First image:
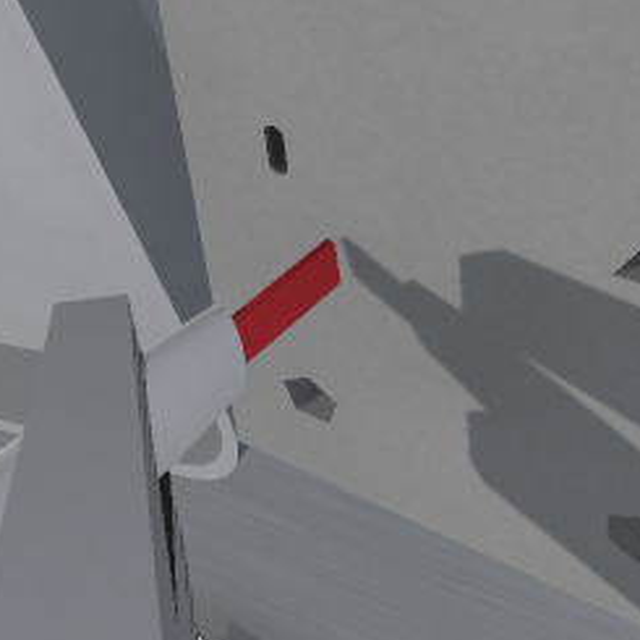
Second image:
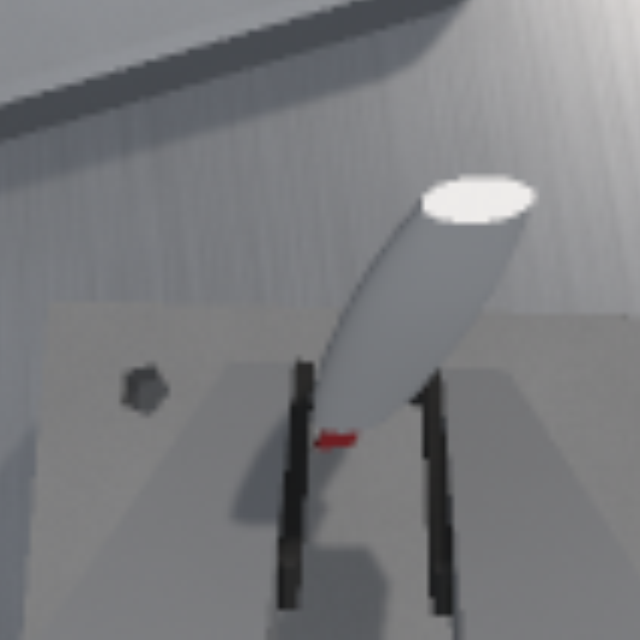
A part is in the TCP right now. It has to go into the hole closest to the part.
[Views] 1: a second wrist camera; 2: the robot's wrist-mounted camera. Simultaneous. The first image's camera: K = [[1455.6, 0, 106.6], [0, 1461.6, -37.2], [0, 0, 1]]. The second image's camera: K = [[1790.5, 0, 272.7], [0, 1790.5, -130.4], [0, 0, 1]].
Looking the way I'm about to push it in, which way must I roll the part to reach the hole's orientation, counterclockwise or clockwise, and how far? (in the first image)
Clockwise, 8.5°.
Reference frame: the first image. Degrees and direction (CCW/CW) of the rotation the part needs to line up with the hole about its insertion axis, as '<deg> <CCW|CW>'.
8.5 CW
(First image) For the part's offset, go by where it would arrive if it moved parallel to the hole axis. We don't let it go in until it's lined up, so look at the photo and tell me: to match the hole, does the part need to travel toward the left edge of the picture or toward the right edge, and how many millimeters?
Toward the left edge, 9 mm
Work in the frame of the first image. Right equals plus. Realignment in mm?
-9 mm
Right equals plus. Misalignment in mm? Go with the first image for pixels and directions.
9 mm
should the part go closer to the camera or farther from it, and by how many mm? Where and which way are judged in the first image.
closer to the camera, 5 mm
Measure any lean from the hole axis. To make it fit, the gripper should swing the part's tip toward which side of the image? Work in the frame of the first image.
Left
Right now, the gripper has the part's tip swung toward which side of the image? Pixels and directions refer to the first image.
Right
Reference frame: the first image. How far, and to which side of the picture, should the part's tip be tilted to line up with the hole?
10.4° to the left
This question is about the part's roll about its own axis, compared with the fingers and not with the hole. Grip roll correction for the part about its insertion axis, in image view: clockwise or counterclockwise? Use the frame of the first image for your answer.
clockwise
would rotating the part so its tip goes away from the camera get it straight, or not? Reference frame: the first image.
no
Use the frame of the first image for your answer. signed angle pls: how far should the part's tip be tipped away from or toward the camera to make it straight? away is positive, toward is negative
-2.8°
